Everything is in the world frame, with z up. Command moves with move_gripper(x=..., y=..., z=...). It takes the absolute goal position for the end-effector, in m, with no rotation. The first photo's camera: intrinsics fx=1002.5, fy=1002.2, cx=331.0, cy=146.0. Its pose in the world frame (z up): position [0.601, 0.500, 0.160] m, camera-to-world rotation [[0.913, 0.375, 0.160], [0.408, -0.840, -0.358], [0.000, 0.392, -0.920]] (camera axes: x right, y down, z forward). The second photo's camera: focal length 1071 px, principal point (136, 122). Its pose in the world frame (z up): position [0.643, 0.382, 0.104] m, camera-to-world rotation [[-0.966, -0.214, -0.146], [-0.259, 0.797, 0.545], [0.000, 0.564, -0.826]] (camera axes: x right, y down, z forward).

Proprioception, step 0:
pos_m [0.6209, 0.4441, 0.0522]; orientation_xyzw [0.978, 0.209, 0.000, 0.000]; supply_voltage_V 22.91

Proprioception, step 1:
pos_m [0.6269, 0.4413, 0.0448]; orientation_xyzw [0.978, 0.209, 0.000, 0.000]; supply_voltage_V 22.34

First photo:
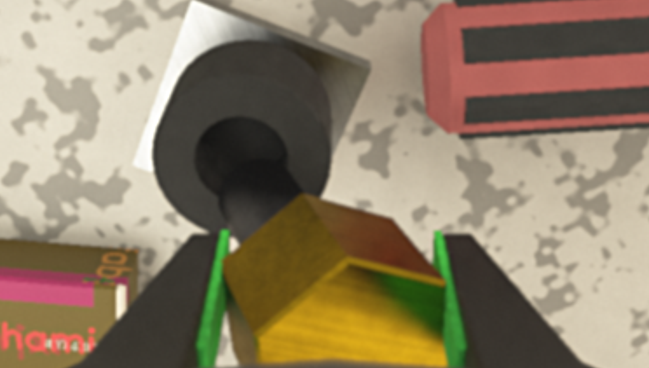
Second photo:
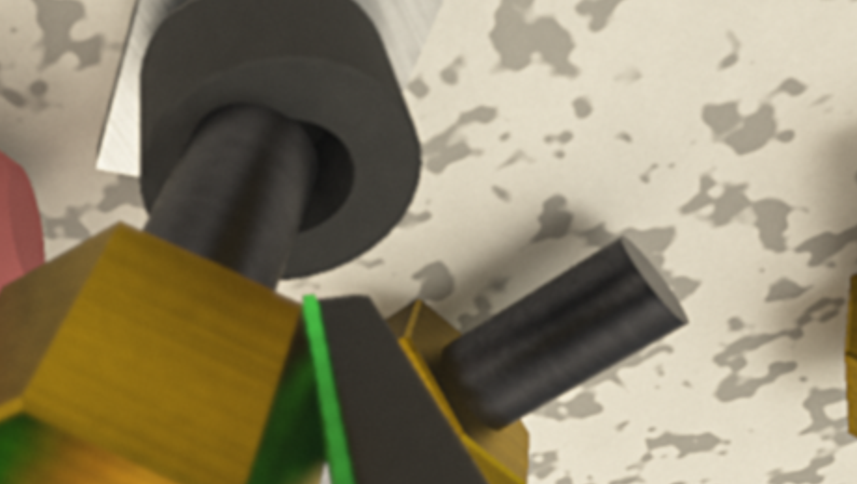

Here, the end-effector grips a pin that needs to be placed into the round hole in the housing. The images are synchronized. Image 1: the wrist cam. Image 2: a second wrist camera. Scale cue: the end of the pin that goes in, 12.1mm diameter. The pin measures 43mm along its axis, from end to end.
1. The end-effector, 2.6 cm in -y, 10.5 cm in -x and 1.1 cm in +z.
move_gripper(x=0.5219, y=0.4153, z=0.0558)
